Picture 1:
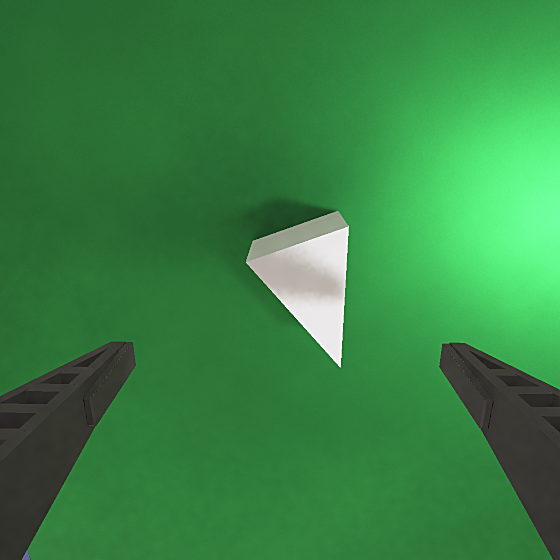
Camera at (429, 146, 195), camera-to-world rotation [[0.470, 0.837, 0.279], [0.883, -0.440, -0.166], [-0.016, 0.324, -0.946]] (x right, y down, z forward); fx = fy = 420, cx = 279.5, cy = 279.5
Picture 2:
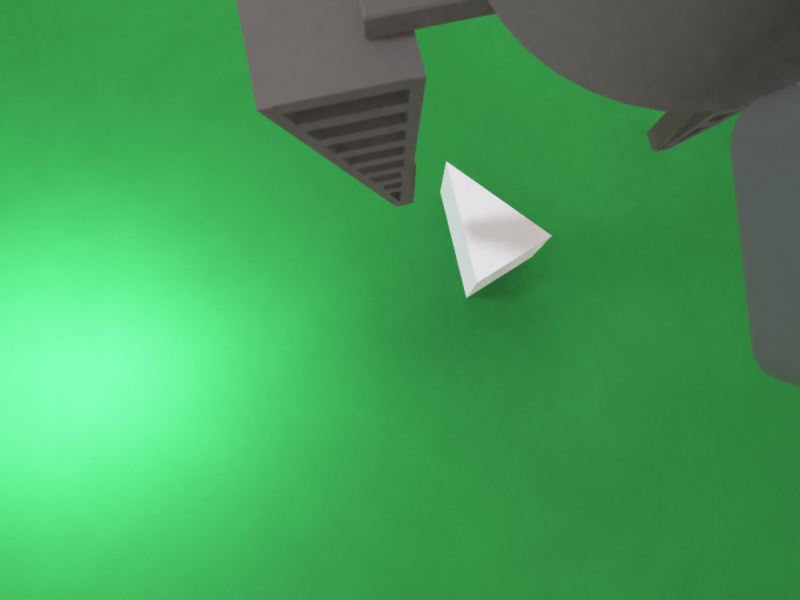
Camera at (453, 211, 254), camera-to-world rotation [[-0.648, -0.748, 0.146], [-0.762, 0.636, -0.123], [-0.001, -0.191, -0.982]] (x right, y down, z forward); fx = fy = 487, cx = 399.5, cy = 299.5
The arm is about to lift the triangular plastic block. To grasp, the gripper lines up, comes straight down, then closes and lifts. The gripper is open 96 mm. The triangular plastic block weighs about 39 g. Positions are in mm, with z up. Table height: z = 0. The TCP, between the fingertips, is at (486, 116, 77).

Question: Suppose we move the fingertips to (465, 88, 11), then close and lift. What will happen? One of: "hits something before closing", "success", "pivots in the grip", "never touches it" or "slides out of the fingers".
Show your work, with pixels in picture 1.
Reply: Open fingertips: (106, 271) and (315, 272)
Their height above the table: 11 mm
Way in: a finger hits the triangular plastic block at (324, 281).
Answer: hits something before closing
